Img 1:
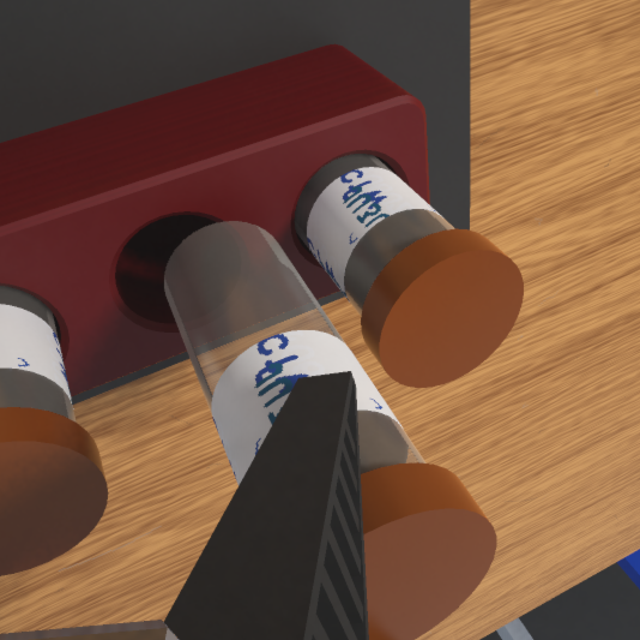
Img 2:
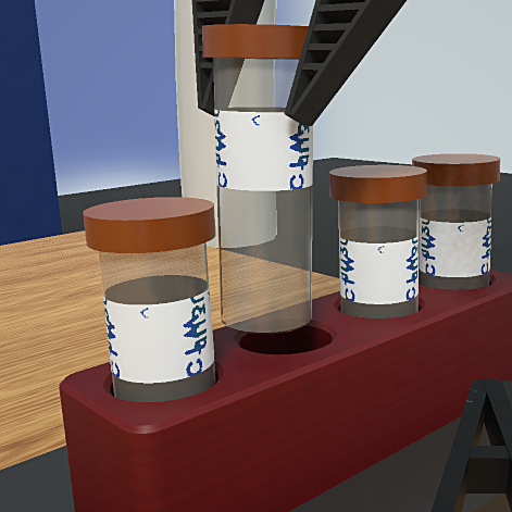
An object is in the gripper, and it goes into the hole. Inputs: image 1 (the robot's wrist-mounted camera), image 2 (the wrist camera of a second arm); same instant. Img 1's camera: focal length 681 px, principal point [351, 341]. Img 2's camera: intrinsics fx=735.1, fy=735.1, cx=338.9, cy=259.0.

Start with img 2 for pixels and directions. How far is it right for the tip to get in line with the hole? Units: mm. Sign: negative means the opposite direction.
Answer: 5.2
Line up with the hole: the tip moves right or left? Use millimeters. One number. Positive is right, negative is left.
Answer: 5.2
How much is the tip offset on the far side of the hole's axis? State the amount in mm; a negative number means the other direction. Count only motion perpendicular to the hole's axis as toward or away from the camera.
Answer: -6.0
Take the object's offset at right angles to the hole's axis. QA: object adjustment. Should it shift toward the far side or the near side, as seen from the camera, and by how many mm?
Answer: Far side, 6.0 mm
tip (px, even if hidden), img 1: [225, 274]
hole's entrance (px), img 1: [182, 275]
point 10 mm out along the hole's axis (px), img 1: [195, 301]
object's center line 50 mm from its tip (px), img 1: [312, 441]
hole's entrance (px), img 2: [285, 335]
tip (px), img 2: [266, 320]
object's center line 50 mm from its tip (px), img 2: [264, 139]
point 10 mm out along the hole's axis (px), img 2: [284, 302]
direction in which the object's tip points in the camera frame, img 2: [-0.01, 0.97, 0.25]
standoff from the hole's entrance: 7.0 mm
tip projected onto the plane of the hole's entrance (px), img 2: [267, 343]
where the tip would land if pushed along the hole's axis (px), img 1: [215, 257]
